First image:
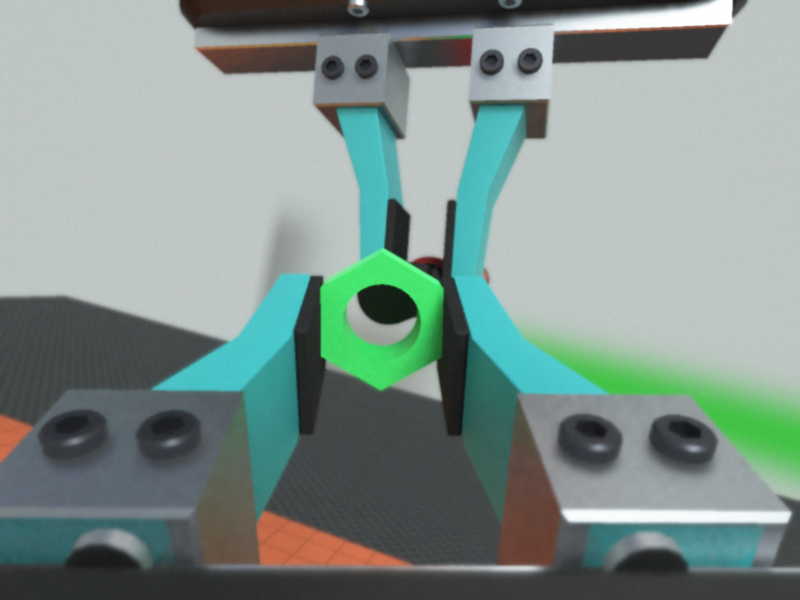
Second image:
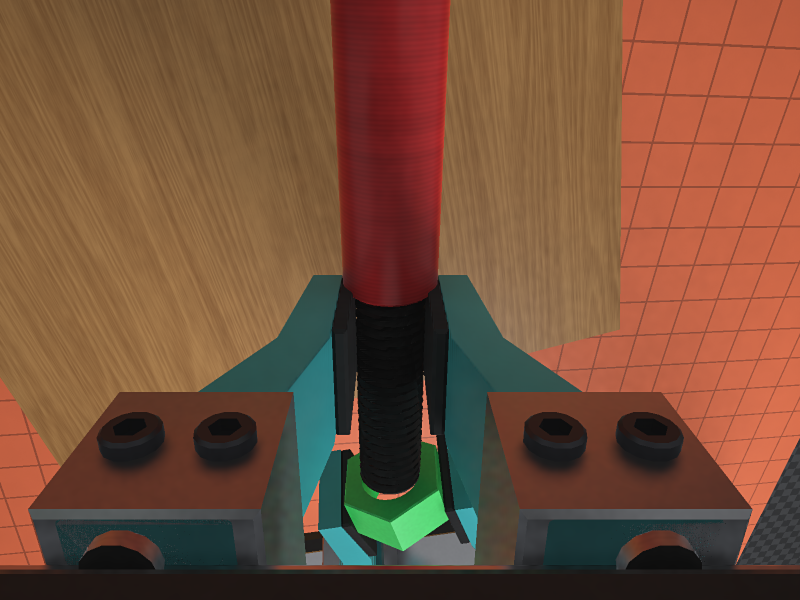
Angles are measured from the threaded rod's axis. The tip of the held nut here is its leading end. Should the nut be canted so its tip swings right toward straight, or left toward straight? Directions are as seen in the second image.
Right
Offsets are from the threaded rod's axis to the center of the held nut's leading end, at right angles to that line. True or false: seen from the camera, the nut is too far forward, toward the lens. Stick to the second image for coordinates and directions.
False
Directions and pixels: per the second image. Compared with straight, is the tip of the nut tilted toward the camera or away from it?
The tip is tilted 6° toward the camera.
